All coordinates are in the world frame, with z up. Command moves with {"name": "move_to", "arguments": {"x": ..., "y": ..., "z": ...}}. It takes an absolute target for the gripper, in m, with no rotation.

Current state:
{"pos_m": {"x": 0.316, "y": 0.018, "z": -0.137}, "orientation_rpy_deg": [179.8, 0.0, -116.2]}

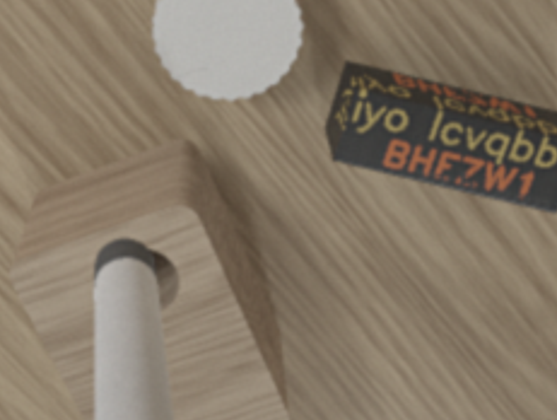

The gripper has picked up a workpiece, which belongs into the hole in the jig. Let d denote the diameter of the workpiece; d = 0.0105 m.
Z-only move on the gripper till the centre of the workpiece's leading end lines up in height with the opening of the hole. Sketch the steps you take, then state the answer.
Now at {"x": 0.316, "y": 0.018, "z": -0.137}
Move by {"x": 0.000, "y": 0.000, "z": -0.029}
x: 0.316 + 0.000 = 0.316
y: 0.018 + 0.000 = 0.018
z: -0.137 - 0.029 = -0.166
Answer: {"name": "move_to", "arguments": {"x": 0.316, "y": 0.018, "z": -0.166}}
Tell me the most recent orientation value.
[179.8, 0.0, -116.2]
